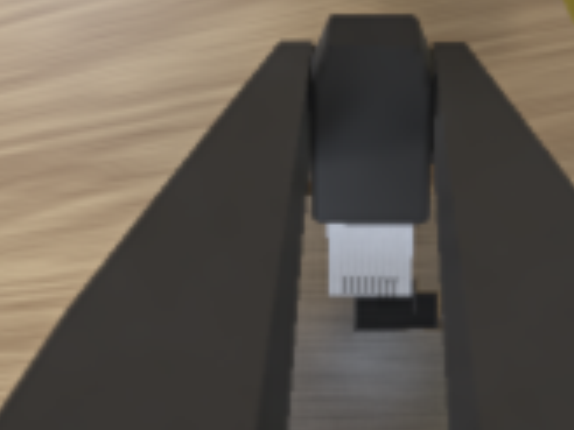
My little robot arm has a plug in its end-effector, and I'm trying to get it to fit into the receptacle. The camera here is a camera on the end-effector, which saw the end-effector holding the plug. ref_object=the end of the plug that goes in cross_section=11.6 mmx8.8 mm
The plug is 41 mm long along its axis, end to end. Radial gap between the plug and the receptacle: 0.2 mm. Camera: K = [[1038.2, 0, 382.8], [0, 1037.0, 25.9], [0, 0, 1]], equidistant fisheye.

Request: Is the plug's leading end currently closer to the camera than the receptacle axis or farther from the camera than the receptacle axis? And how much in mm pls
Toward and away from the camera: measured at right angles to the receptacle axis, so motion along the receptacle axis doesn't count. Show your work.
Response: Leading end at (370, 281), receptacle at (397, 310)
Gap along the axis ≈ 5.0 mm
Pushed straight in, it lands at (370, 303)
Its miss has a component of 6.8 px farther from the camera
Scale that way ≈ 5.15 px/mm
Offset = 6.8 / 5.15 = 1.3 mm
Answer: farther, 1.3 mm
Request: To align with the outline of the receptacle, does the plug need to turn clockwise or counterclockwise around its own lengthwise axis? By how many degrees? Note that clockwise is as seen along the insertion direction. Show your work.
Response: Across its leading end, its midline runs from (330, 281) to (409, 282)
Matched to the receptacle, that would run from (330, 281) to (409, 281)
So it's rolled about 1° clockwise
Answer: counterclockwise, 1°
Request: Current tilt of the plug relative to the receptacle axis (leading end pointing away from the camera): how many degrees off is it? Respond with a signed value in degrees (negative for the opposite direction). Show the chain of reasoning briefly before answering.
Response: If it were straight, the plug would be seen about 41° from end-on
It's seen about 49° from end-on
Its back end leans 49 - 41 = 8° farther from the camera, so its leading end points closer to the camera
Answer: -8
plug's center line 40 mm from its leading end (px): (372, 38)
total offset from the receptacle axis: 4.3 mm
